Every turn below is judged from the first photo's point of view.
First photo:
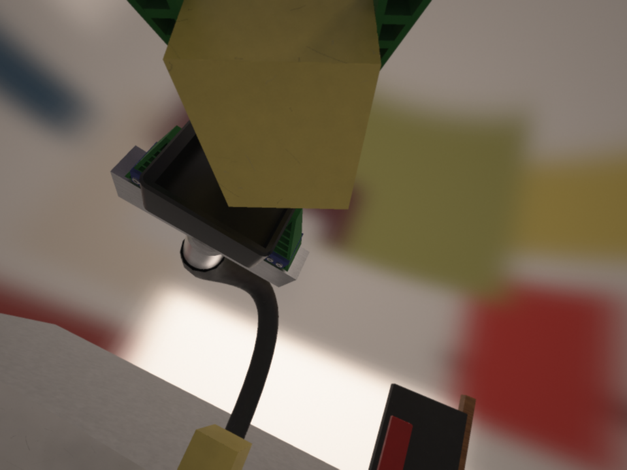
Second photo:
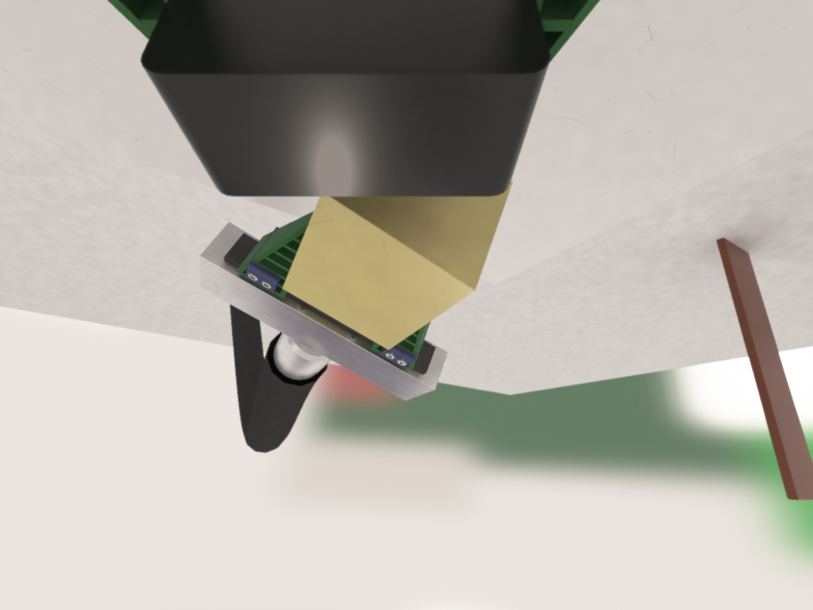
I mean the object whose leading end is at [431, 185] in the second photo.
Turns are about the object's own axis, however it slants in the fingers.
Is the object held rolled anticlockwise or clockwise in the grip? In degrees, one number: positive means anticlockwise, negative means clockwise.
0
